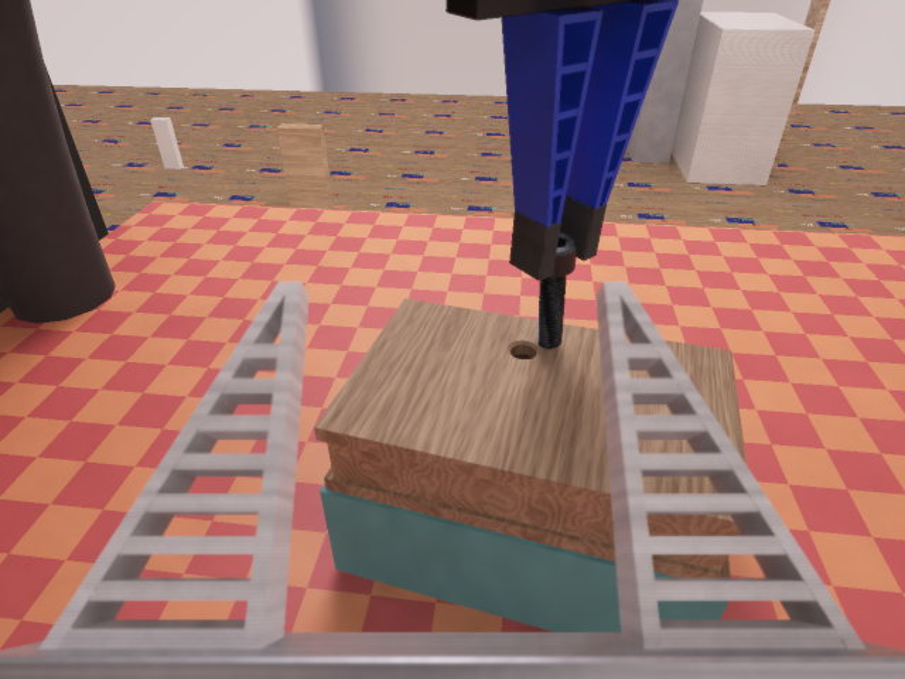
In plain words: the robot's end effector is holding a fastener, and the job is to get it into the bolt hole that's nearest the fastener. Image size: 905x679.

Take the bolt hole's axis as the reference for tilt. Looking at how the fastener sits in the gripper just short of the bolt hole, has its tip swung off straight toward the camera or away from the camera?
Its tip has swung 5° away from the camera.
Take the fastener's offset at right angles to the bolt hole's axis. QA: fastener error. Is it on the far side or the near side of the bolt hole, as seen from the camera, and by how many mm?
Far side, 6 mm
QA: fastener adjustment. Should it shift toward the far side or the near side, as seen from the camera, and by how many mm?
Near side, 6 mm
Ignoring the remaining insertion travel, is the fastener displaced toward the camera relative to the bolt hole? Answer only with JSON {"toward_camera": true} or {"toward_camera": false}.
{"toward_camera": false}
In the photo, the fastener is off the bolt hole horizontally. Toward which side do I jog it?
The left side
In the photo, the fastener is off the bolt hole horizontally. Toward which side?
The right side
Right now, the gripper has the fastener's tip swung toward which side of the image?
Right
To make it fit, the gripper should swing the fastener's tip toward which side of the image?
Left
